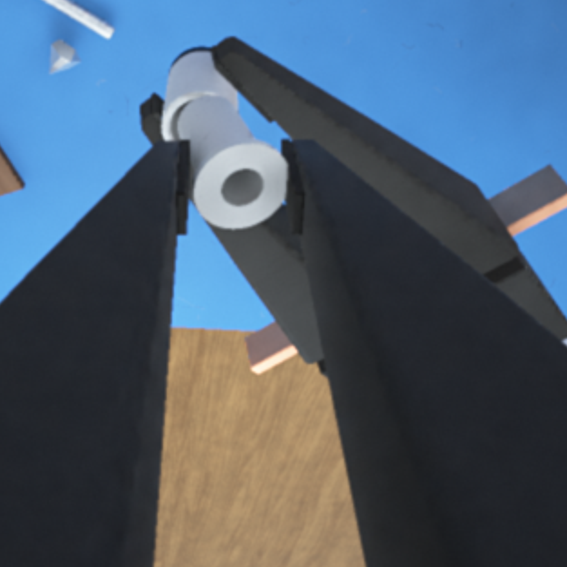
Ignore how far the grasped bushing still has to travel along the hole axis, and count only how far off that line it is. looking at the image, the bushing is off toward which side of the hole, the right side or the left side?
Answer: the right side

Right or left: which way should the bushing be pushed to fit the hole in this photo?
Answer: It should be pushed to the left.

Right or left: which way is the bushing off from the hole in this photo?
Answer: It's off to the right.

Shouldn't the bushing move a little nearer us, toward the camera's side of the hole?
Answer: No

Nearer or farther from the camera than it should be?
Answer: nearer

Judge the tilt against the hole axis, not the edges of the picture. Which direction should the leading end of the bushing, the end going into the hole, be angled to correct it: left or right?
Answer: right
